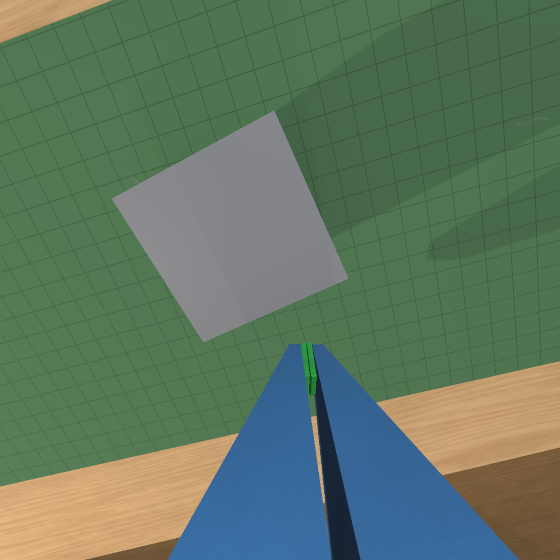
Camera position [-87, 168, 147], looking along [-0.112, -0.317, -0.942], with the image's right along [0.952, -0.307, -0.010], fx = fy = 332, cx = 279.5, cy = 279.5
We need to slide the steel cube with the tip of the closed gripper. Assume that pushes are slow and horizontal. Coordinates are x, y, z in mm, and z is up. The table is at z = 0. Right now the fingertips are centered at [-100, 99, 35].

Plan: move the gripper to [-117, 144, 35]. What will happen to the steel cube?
It slides, and turns clockwise by about 30° (seen from above).

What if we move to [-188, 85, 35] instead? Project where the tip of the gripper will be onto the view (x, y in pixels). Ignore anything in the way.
[118, 433]

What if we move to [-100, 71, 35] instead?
[324, 408]
